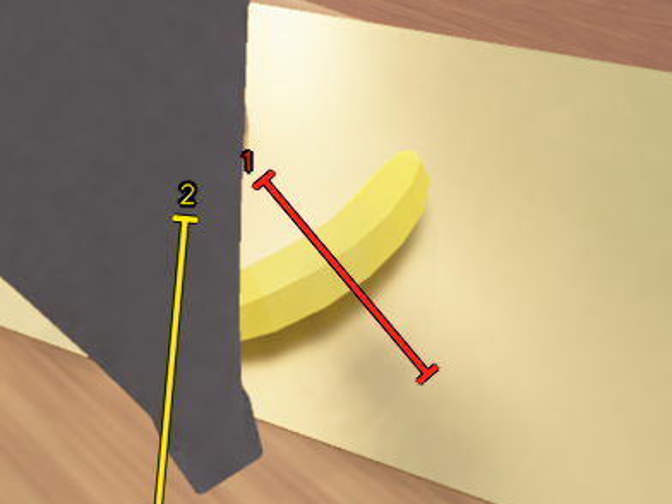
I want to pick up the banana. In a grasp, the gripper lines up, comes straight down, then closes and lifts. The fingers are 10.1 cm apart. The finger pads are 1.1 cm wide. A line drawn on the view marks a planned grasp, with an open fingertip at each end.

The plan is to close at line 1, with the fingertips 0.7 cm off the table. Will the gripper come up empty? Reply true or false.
false
